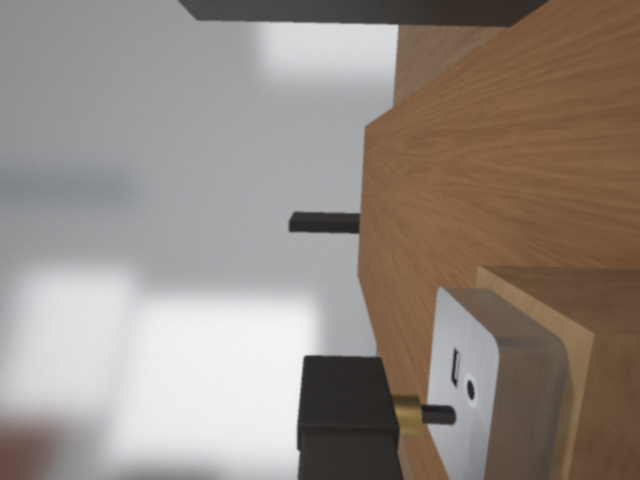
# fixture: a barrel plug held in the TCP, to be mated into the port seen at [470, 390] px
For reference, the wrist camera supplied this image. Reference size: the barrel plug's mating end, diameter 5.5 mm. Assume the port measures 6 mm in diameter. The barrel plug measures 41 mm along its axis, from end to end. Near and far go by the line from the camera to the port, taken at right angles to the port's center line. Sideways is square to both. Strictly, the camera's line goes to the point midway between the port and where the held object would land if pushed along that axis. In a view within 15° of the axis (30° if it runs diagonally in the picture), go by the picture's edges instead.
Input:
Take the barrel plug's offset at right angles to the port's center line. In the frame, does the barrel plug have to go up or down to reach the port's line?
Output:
It has to go up in the frame.

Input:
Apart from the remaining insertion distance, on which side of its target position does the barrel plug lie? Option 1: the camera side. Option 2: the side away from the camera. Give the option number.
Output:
1

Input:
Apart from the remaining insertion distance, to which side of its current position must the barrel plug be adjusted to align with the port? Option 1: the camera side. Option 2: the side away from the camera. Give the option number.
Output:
2

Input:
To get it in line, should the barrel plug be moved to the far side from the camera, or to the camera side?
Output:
To the far side from the camera, 1.3 mm.
